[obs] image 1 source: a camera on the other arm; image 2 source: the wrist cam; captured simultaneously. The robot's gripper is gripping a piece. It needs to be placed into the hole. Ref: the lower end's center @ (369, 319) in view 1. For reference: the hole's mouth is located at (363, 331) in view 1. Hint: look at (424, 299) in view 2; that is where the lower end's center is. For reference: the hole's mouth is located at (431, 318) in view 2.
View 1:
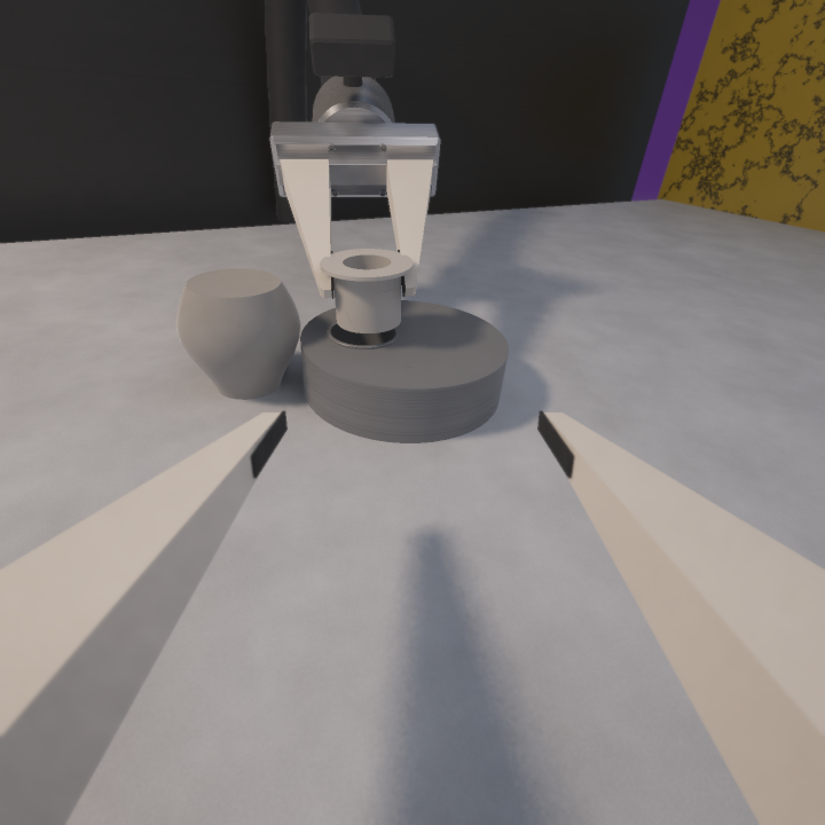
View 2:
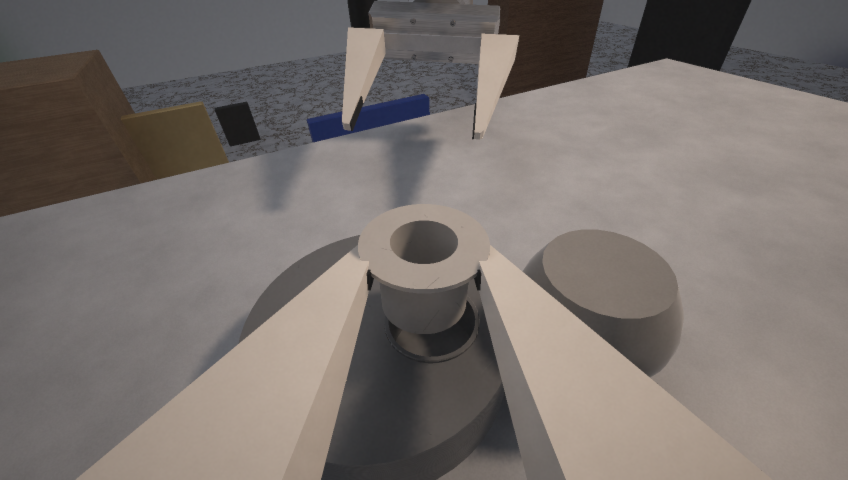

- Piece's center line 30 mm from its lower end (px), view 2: (424, 246)
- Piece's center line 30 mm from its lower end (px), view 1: (367, 267)
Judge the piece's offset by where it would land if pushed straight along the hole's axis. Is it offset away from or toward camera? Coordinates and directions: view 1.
Toward
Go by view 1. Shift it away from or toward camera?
Away
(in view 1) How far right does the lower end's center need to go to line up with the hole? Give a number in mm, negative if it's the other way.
-3.2
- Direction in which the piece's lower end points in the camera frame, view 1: [-0.02, 0.82, 0.57]
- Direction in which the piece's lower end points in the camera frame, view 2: [0.00, 0.77, 0.64]
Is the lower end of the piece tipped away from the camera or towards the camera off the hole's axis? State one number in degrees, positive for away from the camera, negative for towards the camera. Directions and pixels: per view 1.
1
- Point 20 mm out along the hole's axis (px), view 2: (430, 287)
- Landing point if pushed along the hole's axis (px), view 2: (424, 311)
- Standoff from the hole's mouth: 8.8 mm
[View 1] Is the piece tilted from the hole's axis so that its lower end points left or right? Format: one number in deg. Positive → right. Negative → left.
3
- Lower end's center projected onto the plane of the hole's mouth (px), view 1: (368, 333)
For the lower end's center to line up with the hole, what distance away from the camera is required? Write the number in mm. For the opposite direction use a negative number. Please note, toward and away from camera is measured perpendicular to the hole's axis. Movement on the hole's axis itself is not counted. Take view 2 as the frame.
-3.8
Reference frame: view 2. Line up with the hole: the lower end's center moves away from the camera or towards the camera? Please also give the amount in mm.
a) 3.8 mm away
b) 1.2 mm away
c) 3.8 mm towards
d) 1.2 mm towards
c
